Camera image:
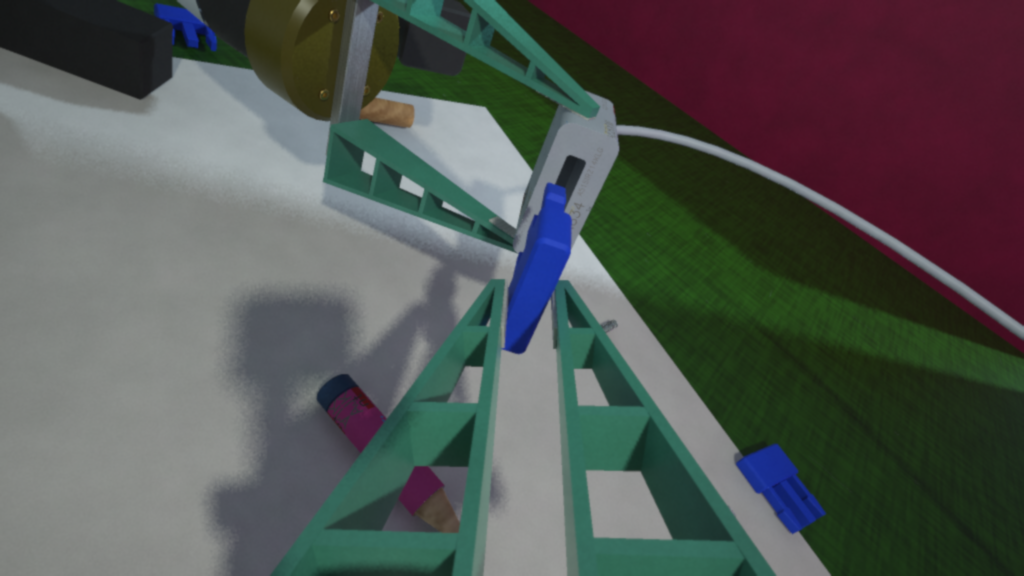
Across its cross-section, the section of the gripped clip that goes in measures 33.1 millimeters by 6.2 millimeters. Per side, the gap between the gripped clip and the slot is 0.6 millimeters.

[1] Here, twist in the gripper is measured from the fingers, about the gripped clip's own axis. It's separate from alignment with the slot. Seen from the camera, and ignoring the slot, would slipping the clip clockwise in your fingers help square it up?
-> No
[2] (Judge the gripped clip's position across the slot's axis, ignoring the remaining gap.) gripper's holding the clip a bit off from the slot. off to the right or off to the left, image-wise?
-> to the left
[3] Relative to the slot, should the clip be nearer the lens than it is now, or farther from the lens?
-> Farther
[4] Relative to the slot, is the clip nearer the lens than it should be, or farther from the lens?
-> Nearer
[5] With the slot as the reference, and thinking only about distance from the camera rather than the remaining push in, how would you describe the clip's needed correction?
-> Further from the camera
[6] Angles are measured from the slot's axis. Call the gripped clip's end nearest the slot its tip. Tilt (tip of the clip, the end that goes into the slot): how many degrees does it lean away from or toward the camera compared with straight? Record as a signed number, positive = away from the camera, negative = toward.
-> 2°
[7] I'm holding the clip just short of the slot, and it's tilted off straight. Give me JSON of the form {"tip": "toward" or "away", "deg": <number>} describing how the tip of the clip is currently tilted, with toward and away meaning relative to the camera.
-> {"tip": "away", "deg": 2}
